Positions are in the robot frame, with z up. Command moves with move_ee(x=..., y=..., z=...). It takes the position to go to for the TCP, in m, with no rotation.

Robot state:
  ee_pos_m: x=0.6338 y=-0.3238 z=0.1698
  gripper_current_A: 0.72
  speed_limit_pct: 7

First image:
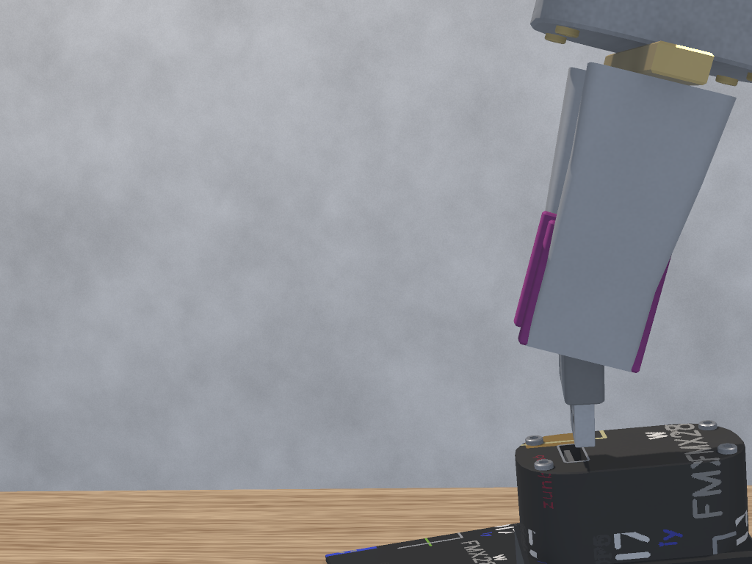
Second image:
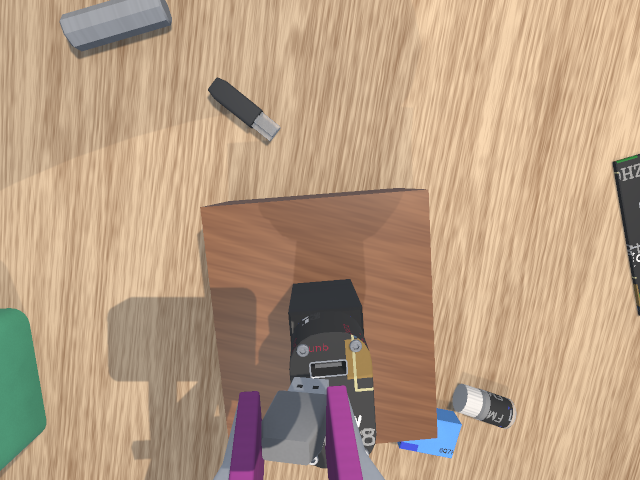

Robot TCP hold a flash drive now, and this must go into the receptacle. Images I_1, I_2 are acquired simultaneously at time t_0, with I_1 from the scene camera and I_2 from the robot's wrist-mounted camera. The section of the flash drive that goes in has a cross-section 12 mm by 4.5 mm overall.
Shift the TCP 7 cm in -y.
move_ee(x=0.6338, y=-0.3938, z=0.1698)
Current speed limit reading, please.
7%
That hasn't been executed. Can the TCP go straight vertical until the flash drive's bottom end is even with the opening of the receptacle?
move_ee(x=0.6338, y=-0.3238, z=0.1635)
